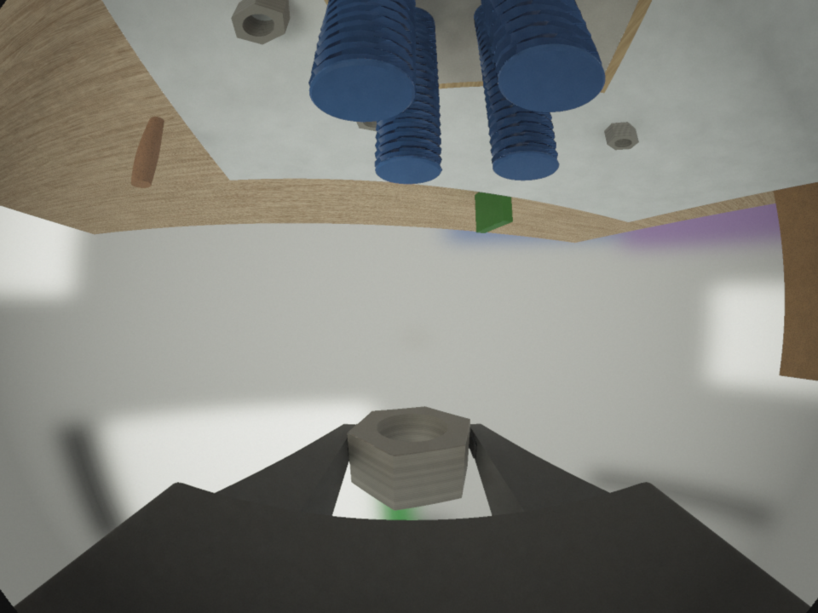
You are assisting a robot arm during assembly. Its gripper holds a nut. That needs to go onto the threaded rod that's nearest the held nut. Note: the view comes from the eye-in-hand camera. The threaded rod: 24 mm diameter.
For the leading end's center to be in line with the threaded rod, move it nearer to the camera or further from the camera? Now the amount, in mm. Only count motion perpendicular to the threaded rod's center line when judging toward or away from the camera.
further, 1 mm

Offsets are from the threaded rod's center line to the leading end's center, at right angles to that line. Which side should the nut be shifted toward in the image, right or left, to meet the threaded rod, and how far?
Left, 1 mm

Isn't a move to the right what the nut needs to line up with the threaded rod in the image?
No

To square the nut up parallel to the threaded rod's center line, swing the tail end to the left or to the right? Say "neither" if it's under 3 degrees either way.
neither

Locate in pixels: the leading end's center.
(412,426)

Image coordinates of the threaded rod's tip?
(408,173)

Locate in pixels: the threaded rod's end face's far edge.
(408,184)

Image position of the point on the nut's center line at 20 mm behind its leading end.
(412,474)

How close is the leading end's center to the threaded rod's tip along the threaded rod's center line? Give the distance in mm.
87 mm

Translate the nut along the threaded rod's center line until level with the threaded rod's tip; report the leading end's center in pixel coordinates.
(412,171)

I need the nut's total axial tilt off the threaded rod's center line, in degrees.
0 degrees
